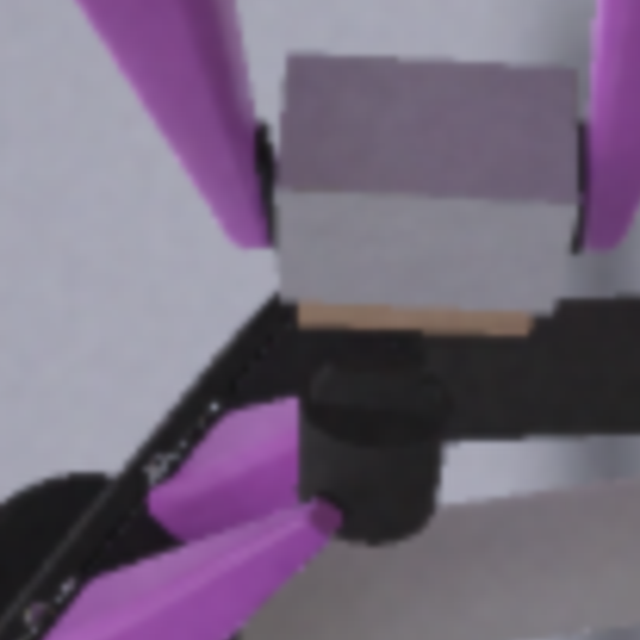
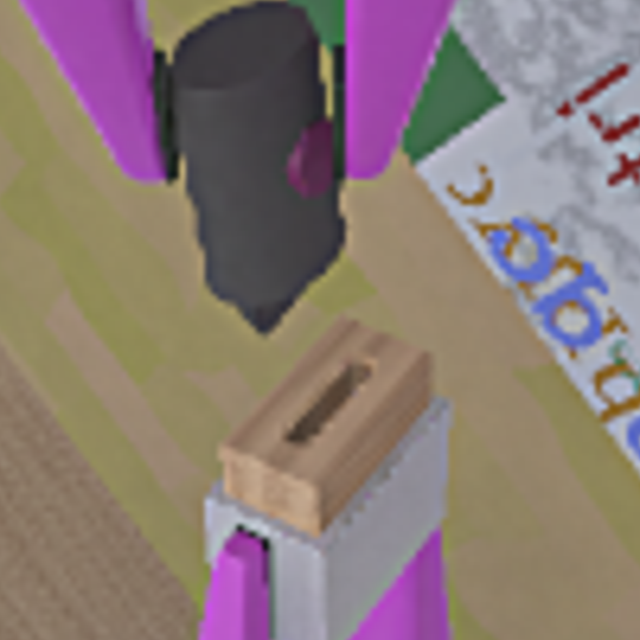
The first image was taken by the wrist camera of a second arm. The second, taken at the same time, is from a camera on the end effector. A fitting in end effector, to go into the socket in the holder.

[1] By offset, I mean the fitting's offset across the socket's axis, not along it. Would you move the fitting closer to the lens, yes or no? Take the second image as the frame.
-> No
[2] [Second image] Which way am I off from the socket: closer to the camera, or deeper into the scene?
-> Closer to the camera.
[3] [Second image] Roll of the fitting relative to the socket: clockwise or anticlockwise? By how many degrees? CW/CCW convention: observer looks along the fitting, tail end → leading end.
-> anticlockwise, 5°
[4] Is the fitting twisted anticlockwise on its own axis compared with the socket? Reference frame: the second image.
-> yes
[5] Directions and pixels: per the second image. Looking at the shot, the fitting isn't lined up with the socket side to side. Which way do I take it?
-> Right
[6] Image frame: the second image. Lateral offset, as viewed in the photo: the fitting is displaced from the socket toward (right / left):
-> Left
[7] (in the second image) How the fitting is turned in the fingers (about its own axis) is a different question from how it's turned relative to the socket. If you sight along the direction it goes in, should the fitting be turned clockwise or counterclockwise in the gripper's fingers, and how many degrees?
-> Counterclockwise, 28 degrees
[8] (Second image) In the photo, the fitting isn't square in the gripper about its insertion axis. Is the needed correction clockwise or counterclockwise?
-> Counterclockwise
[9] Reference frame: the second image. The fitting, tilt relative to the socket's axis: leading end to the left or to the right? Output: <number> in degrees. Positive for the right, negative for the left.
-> 6
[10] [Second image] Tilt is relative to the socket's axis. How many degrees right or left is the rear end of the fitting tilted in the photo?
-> 6° left.
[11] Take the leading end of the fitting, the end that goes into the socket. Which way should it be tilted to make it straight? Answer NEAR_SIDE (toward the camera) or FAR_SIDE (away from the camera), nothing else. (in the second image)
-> FAR_SIDE
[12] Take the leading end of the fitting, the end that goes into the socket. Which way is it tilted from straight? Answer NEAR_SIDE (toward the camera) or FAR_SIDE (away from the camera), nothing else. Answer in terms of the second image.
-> NEAR_SIDE
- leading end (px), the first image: [377, 367]
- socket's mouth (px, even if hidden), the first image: [415, 279]
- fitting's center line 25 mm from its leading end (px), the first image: [367, 492]
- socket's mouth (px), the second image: [329, 397]
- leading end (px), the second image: [285, 303]
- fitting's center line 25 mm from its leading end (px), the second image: [244, 69]
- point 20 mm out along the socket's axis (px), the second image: [328, 237]
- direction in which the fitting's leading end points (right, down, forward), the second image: [0.12, 0.75, 0.65]
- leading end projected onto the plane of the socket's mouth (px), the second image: [289, 406]
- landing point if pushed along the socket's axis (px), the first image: [381, 303]
